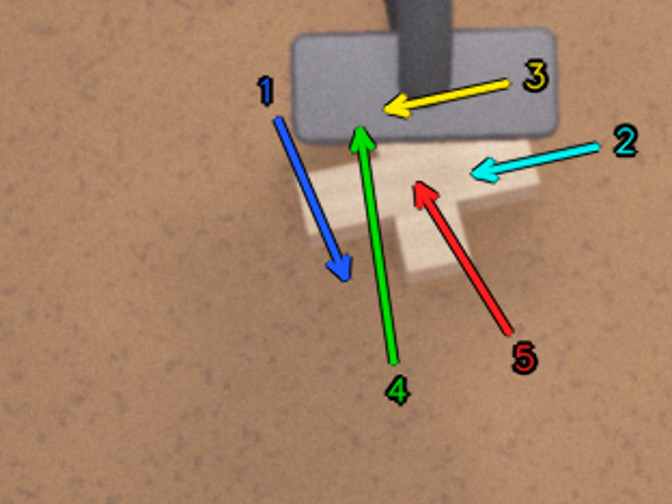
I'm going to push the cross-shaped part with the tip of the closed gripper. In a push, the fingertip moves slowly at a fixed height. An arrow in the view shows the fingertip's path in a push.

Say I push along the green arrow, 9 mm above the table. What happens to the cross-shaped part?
It slides, and turns clockwise by about 40° (seen from above).
